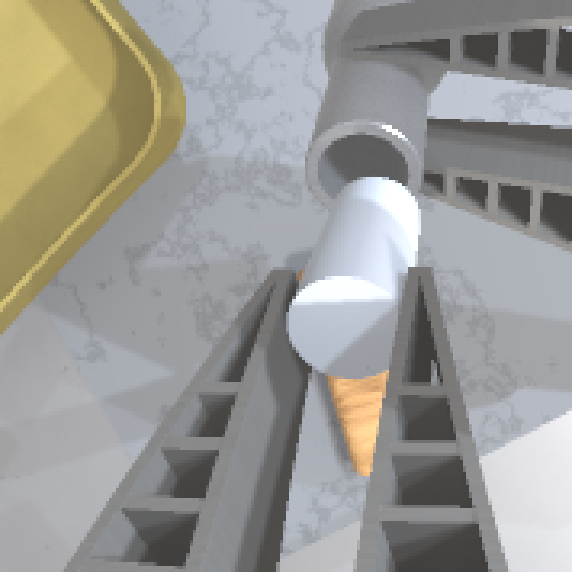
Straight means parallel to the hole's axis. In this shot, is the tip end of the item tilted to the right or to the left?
It's tilted to the right.
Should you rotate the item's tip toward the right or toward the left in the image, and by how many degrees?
Toward the left, 3°
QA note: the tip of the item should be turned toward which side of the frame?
Left
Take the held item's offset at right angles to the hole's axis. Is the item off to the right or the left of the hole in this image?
The right
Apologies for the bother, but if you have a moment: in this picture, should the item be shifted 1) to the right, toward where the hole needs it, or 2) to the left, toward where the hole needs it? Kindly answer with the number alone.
2
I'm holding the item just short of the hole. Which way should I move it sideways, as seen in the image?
Left.
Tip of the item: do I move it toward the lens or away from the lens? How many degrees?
Toward the lens, 9°
